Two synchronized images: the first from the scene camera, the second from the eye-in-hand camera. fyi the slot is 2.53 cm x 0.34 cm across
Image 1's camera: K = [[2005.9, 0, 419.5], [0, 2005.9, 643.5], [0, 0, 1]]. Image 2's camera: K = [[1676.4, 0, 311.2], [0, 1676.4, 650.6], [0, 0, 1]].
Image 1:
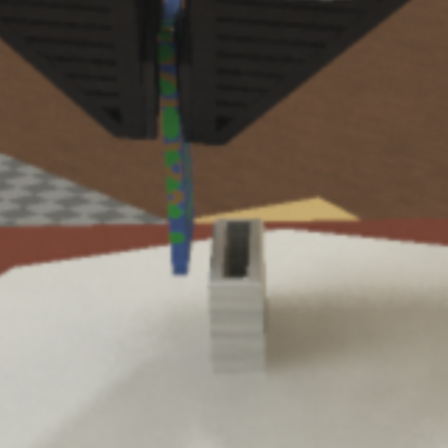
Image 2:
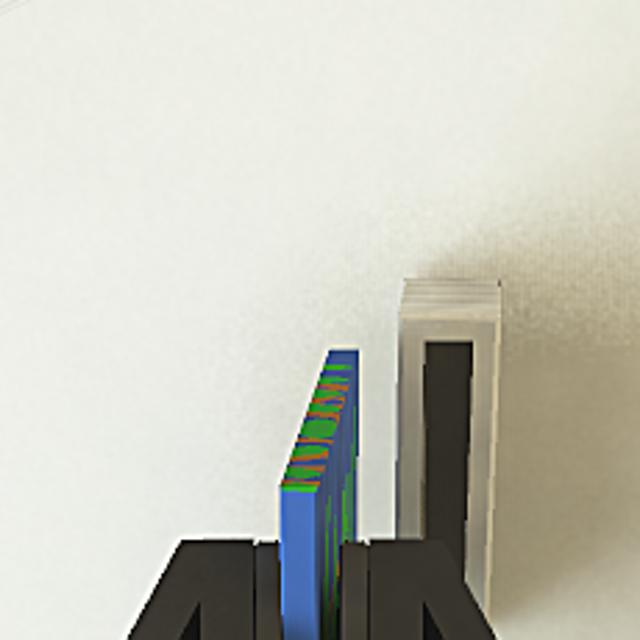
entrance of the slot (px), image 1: (236, 248)
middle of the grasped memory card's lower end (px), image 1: (184, 248)
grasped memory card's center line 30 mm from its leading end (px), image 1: (170, 27)
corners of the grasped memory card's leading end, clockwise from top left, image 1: (180, 223), (194, 222), (188, 276), (172, 276)
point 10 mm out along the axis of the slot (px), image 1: (233, 177)
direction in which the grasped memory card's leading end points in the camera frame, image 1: [0.00, 0.88, 0.48]
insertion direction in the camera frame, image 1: [0.00, 0.88, 0.48]
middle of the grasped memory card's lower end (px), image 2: (343, 510)
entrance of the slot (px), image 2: (443, 513)
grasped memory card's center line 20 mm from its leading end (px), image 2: (319, 613)
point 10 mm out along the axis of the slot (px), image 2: (440, 560)
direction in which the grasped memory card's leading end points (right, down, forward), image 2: [0.09, -0.40, 0.91]
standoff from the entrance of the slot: 0.1 mm
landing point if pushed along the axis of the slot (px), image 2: (343, 510)
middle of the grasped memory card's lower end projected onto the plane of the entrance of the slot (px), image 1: (184, 249)
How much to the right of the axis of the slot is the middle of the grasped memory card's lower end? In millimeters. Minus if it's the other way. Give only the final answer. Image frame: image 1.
-7.3
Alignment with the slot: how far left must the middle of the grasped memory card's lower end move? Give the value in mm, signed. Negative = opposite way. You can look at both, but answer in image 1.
-7.3
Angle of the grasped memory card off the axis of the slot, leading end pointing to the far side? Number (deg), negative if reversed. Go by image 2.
0
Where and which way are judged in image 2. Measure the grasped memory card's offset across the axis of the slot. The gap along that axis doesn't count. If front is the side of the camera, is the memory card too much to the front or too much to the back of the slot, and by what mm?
Too much to the back, 0.9 mm.
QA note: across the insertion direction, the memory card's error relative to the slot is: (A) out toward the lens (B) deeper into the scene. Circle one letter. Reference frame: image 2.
B
